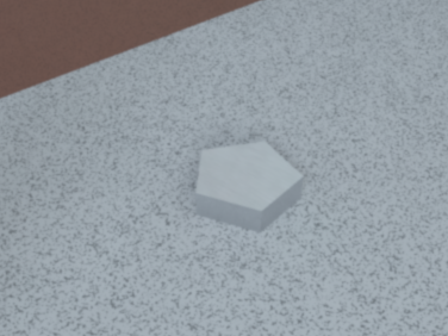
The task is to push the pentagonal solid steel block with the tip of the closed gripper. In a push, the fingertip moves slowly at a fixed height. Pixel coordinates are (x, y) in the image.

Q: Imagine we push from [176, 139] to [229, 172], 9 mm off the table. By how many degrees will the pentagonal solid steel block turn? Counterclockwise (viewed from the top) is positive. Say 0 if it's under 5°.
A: 0
